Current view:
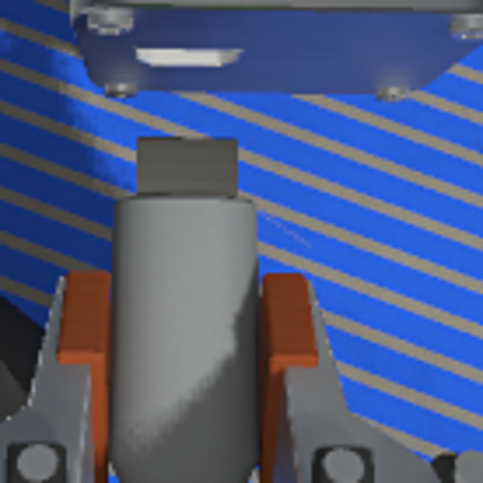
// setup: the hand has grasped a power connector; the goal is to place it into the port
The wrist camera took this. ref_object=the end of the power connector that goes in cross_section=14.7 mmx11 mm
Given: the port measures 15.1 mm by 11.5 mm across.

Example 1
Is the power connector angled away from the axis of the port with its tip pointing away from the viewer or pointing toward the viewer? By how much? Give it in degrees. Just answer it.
0°

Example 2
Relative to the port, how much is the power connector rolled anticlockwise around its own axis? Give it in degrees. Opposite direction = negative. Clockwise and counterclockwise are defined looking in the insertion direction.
0

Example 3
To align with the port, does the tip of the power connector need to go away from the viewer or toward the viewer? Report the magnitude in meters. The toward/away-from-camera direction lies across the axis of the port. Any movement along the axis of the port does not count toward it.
Hard to tell from this view: probably between 0.0080 m toward and 0.0040 m away. I'd look again from closer, or from another side.

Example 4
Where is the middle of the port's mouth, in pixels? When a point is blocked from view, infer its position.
(186, 57)

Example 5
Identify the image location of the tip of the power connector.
(186, 142)

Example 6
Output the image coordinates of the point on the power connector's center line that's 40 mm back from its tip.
(183, 423)

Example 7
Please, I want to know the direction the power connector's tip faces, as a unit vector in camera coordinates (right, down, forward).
[0.01, -0.97, 0.24]

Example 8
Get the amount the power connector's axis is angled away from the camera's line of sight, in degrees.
82°

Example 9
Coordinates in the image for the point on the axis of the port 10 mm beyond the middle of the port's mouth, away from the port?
(186, 122)

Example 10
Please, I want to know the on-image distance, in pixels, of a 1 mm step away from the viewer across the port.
1.3

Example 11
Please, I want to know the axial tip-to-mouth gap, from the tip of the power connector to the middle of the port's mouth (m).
0.0130 m

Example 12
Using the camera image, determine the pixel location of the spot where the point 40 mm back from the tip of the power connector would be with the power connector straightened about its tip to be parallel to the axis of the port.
(183, 423)

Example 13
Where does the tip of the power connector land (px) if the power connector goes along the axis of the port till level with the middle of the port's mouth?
(186, 57)
